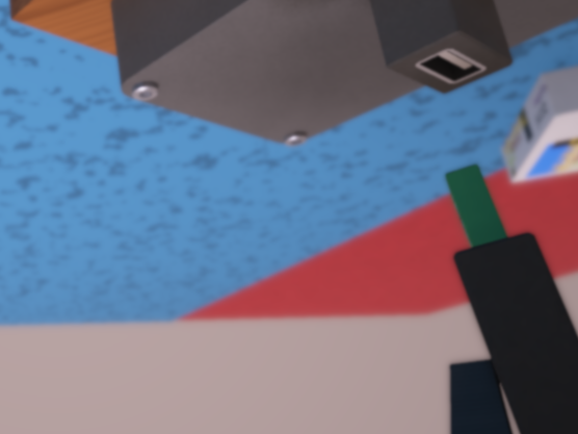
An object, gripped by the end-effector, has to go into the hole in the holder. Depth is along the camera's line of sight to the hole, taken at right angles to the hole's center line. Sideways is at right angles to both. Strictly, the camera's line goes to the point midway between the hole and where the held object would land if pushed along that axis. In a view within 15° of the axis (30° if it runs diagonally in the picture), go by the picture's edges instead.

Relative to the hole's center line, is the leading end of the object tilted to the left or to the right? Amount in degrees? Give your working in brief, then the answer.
Leading end at (463, 180)
30 mm back along its center line: (543, 378)
If it were straight, that would be at (519, 383)
The difference has a component of 24.3 px to the right
At about 8.51 px/mm, that's 24.3 / 8.51 = 2.9 mm
Its rear end leans asin(2.9 / 30) = 6° that way, so its leading end points to the left
=> 6° left

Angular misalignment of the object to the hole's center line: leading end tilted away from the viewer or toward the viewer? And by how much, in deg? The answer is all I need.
2° away

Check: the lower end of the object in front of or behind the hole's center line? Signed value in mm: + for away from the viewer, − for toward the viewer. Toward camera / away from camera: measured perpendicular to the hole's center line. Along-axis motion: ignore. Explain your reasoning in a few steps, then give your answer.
Leading end at (463, 180), hole at (451, 66)
Gap along the axis ≈ 22.2 mm
Pushed straight in, it lands at (427, 51)
Its miss has a component of 21.1 px toward the viewer
Scale that way ≈ 2.55 px/mm
Offset = 21.1 / 2.55 = 8.3 mm
=> -8.3

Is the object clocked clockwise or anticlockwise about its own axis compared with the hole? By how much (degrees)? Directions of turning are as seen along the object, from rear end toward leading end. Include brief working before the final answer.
Across its leading end, its midline runs from (447, 185) to (479, 175)
Matched to the hole, that would run from (449, 187) to (478, 174)
So it's rolled about 22° clockwise
=> 22° clockwise
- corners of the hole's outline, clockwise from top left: (418, 63), (447, 50), (482, 69), (454, 81)
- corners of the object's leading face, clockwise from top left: (443, 173), (477, 162), (481, 187), (450, 197)
